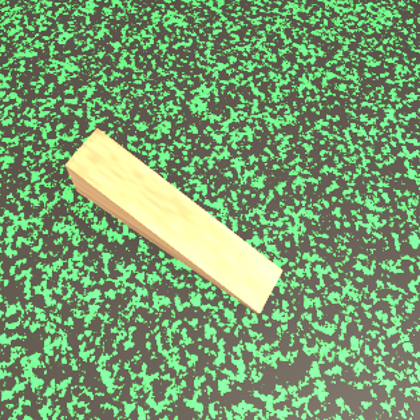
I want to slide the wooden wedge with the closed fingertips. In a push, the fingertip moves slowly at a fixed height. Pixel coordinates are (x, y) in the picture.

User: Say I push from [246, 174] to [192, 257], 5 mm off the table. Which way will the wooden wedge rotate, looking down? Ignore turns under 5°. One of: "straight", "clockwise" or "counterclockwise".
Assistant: clockwise

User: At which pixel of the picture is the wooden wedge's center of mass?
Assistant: [150, 207]
